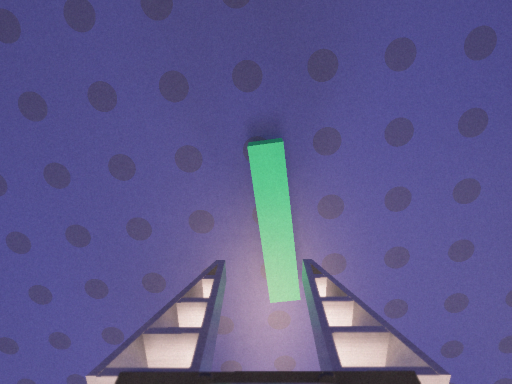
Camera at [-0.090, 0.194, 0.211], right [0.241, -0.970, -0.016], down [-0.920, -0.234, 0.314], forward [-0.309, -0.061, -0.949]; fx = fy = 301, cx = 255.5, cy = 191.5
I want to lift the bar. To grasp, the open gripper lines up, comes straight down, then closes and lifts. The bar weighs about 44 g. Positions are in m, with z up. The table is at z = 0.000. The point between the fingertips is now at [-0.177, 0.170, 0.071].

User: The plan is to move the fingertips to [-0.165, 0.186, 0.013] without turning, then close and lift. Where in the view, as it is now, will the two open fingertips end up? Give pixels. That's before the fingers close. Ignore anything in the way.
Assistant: [217, 204] and [275, 203]

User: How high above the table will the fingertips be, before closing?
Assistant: 0.013 m

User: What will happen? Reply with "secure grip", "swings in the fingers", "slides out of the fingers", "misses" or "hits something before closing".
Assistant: hits something before closing

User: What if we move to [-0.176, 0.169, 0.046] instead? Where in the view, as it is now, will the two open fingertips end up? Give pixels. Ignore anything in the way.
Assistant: [233, 246] and [299, 245]

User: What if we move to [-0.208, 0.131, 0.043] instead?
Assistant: [278, 298] and [340, 298]

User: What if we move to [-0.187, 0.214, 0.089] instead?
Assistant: [129, 288] and [213, 287]

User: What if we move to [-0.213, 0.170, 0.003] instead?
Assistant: [226, 259] and [277, 258]

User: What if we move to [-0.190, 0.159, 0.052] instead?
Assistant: [243, 273] and [310, 272]

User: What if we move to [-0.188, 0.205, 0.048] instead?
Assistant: [171, 251] and [237, 250]

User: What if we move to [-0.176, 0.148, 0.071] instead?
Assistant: [267, 278] and [343, 277]
